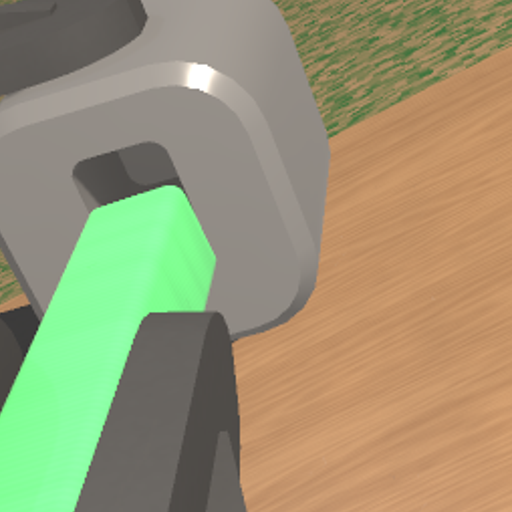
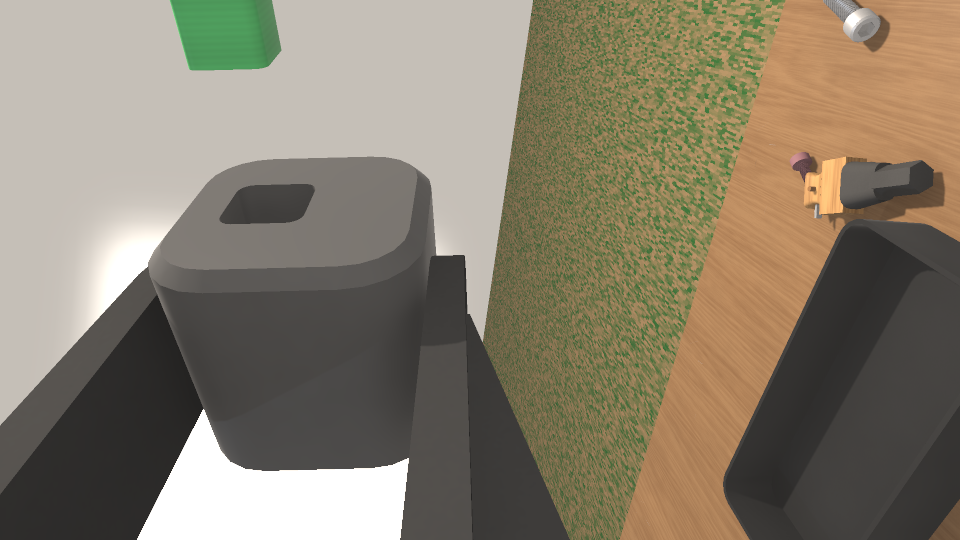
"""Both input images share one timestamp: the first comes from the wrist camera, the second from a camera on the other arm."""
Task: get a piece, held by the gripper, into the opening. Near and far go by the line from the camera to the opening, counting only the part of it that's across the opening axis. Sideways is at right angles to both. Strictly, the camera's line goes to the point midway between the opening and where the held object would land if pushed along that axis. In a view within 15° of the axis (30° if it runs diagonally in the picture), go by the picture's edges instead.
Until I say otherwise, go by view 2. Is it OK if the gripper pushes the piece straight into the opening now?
Not yet. Twist the piece 2° clockwise, as seen from its back end. Shift the piece 5.8 mm towards the camera. Then guide it straight in.
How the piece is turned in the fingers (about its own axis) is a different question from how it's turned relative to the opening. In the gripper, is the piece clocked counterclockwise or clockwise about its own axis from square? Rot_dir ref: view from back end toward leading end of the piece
counterclockwise
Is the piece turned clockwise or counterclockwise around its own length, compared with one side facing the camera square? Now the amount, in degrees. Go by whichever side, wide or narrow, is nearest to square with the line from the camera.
clockwise, 18°
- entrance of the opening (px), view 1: (134, 196)
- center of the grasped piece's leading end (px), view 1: (153, 240)
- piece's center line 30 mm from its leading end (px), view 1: (77, 462)
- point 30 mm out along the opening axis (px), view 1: (62, 367)
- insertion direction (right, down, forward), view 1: [-0.02, -0.53, 0.85]
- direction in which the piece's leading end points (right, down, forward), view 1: [-0.03, -0.54, 0.84]
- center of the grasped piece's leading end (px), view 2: (237, 58)
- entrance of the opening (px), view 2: (269, 202)
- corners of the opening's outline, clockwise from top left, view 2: (241, 185), (318, 183), (300, 222), (214, 224)
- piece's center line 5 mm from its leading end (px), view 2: (226, 11)
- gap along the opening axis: 15.6 mm
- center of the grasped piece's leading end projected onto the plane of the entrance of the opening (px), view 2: (267, 182)
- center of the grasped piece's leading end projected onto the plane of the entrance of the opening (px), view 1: (180, 164)
